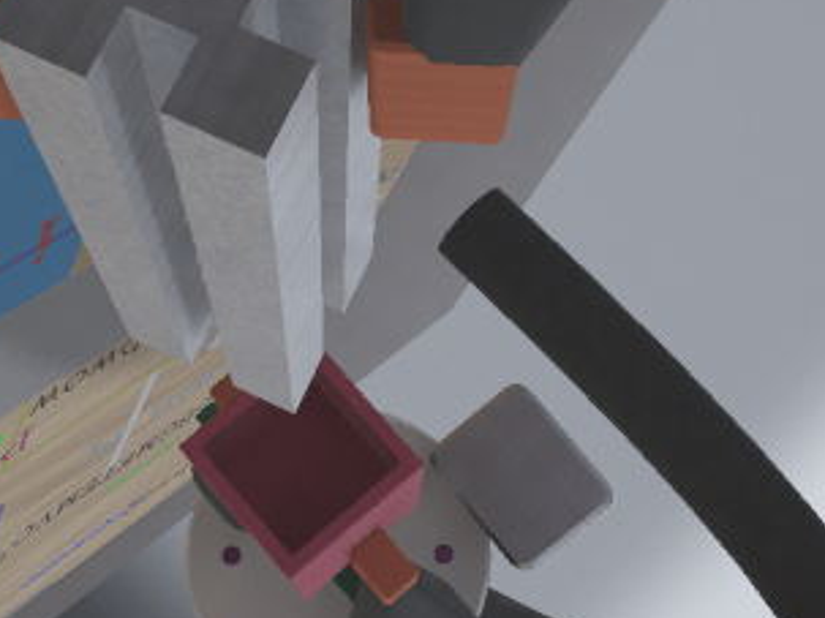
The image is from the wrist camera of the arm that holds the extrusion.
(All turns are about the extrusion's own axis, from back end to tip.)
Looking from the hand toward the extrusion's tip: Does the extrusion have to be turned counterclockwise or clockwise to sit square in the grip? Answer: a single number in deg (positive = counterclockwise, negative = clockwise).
21.6
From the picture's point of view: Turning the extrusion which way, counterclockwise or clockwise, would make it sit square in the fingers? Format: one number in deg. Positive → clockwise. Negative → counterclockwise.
-21.6
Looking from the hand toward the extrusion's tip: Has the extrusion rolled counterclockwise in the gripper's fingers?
no
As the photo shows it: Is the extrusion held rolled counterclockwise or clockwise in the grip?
clockwise
